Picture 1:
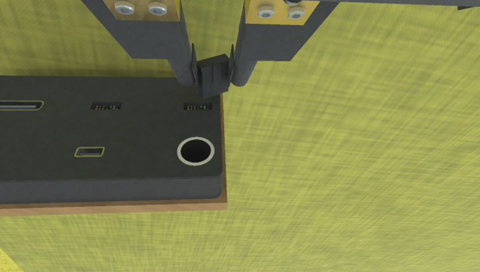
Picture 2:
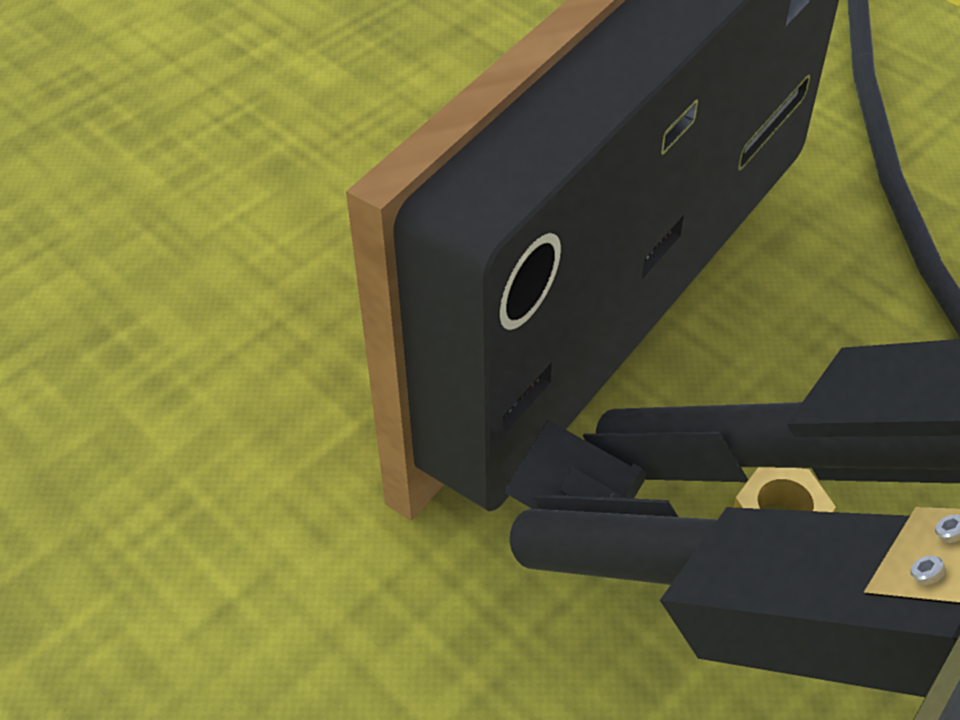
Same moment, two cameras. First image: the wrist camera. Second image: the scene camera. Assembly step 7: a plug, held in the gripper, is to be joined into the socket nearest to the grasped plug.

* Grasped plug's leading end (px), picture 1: (213, 92)
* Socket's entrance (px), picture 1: (197, 106)
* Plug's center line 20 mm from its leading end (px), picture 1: (213, 63)
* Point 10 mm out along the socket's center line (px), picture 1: (197, 93)
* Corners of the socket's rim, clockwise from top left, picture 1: (183, 102), (212, 102), (212, 109), (183, 109)
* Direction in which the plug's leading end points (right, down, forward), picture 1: [-0.06, 0.66, 0.75]
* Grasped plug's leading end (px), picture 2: (529, 458)
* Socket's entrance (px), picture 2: (527, 398)
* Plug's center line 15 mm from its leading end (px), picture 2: (591, 494)
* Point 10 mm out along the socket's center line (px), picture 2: (567, 421)
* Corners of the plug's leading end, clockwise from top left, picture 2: (547, 418), (554, 426), (511, 497), (503, 491)
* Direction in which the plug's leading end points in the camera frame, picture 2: [-0.81, -0.45, 0.38]
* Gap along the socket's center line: 7.2 mm
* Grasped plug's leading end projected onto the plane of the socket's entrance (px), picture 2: (500, 441)
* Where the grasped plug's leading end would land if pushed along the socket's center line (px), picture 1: (213, 101)
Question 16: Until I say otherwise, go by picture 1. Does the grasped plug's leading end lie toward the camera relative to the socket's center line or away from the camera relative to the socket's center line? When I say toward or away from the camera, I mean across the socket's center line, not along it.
Away
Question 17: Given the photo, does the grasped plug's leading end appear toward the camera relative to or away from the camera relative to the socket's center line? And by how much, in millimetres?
Away, 4.0 mm
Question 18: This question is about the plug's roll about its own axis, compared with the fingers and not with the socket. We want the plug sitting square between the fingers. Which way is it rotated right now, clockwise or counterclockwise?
Right now it's rotated counterclockwise, by 27°.
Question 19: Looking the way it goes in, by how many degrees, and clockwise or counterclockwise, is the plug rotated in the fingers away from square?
It's rotated 27° counterclockwise away from square.
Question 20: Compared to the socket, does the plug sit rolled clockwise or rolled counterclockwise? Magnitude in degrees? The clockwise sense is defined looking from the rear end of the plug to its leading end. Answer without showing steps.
Counterclockwise, 27°
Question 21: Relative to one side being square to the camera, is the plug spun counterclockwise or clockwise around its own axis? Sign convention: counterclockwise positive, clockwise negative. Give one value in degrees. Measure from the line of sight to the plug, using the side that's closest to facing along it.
27
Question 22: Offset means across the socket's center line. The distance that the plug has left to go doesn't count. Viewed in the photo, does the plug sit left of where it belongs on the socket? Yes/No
No
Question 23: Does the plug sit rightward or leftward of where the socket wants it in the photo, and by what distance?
Rightward, 9.8 mm
